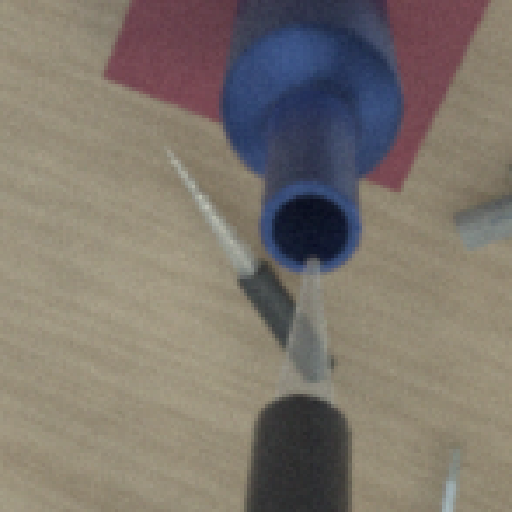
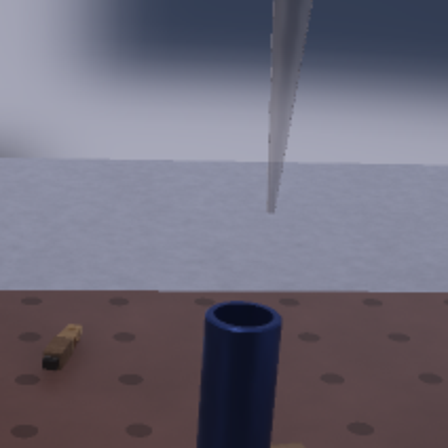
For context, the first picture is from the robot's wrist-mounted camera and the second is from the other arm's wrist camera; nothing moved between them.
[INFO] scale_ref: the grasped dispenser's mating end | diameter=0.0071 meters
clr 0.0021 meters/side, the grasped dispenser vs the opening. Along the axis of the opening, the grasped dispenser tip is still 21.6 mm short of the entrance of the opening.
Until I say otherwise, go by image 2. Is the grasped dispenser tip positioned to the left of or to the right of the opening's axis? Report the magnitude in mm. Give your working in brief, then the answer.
Tip at (270, 212), opening at (243, 314)
Gap along the axis ≈ 21.6 mm
Pushed straight in, it lands at (260, 323)
Its miss has a component of 17.7 px to the right
Scale that way ≈ 5.39 px/mm
Offset = 17.7 / 5.39 = 3.3 mm
Answer: Right, 3.3 mm
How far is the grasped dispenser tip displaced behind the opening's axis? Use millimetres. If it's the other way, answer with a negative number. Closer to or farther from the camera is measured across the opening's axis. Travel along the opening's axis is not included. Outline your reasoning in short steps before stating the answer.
Image 2: tip at (270, 212), opening at (243, 314)
Image 1: tip at (313, 263), opening at (310, 230)
Let g be the gap along the axis, d the offset away from image 2's camera, and s the offset to the right in image 2
s ≈ 3.3 mm
In image 2 it looks 18.5 mm out along the axis: 0.92 g + 0.38 d = 18.5
In image 1 it looks 0.4 mm across the axis (right is positive): -0.73 d - 0.68 s = 0.4
Solving: g = 21.6 mm, d = -3.6 mm
Answer: -3.6
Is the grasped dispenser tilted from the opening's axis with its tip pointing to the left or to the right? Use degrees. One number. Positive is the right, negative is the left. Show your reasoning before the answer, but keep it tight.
Tip at (270, 212)
30 mm back along its center line: (288, 41)
If it were straight, that would be at (285, 41)
The difference has a component of 3.2 px to the right
At about 6.03 px/mm, that's 3.2 / 6.03 = 0.5 mm
Its back end leans asin(0.5 / 30) = 1° that way, so its tip points to the left
Answer: -1
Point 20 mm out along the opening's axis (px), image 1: (310, 291)
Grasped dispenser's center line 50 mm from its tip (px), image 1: (299, 479)
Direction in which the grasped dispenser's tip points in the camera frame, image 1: [0.17, -0.31, 0.93]
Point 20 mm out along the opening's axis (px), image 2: (251, 213)
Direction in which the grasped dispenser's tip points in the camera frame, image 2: [-0.06, 0.94, 0.34]
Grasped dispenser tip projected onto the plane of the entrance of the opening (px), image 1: (313, 199)
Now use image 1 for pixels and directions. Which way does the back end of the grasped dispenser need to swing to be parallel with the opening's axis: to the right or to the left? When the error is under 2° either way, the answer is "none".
none
